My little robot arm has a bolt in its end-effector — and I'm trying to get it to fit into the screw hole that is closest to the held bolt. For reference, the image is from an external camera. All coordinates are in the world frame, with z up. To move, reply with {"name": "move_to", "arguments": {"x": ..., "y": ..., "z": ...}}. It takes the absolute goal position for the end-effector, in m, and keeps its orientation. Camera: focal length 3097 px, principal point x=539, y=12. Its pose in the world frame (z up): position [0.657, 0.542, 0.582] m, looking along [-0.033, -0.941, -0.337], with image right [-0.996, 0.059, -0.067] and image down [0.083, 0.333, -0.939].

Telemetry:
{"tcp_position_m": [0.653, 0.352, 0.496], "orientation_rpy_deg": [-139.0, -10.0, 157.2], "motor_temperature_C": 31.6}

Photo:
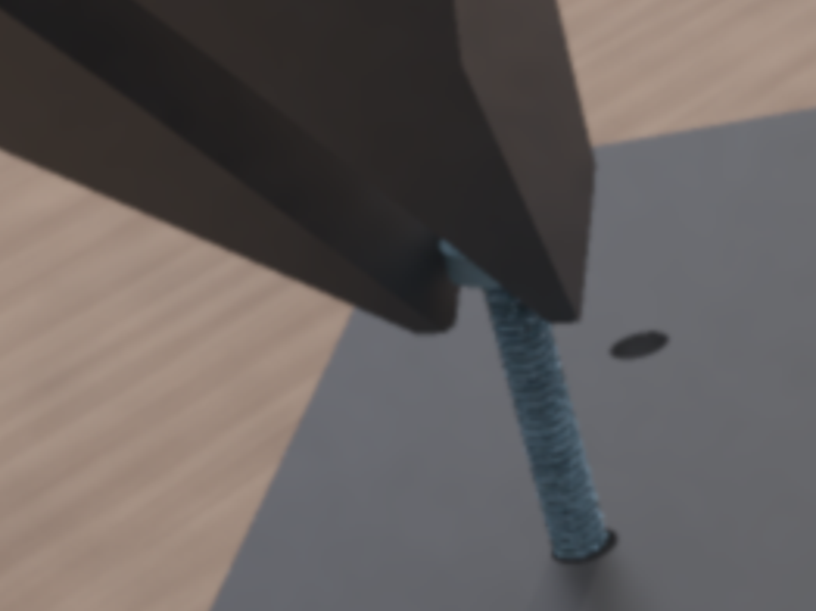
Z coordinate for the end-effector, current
0.496
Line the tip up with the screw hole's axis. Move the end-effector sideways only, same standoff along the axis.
{"name": "move_to", "arguments": {"x": 0.653, "y": 0.352, "z": 0.496}}
